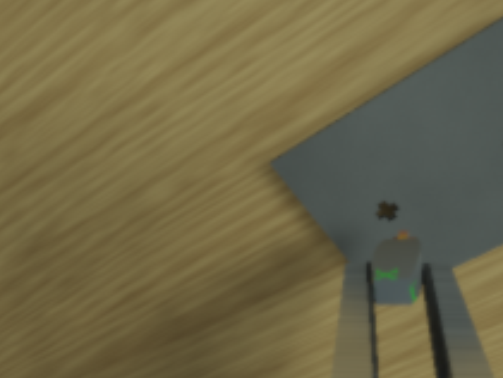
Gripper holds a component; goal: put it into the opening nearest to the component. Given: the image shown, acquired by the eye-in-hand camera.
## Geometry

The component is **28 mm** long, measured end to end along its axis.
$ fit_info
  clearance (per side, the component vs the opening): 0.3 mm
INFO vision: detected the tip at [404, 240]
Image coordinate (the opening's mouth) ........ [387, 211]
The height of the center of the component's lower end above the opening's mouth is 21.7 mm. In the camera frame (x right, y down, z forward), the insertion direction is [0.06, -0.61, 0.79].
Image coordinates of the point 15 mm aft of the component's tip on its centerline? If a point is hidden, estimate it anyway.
[398, 265]
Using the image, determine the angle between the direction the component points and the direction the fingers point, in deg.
17.1
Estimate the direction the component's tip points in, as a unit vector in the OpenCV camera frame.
[0.21, -0.46, 0.87]
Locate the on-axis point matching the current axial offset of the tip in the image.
[388, 253]
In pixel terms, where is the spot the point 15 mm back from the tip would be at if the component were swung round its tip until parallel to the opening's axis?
[407, 275]
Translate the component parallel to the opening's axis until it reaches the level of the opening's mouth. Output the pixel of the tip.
[401, 198]
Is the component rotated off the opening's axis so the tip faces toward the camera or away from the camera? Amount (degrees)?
10.8° away
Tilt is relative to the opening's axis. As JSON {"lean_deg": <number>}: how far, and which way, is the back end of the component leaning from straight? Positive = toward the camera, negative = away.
{"lean_deg": 10.8}
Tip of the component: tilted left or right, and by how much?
Right by 7.3°
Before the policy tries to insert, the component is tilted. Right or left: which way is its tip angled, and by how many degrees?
Right, 7.3 degrees
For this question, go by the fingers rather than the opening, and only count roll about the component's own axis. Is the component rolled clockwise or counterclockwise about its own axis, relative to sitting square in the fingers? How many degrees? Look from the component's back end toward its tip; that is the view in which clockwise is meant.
Hard to tell from this view: somewhere between 17.0° clockwise and 14.0° counterclockwise. A closer look or another angle would help.
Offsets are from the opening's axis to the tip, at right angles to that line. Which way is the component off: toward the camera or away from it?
Toward the camera, 3.9 mm.
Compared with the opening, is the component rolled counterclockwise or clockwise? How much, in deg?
Unclear from this view: somewhere between 30.0° clockwise and 1.0° counterclockwise. I'd look again from closer, or from another side.
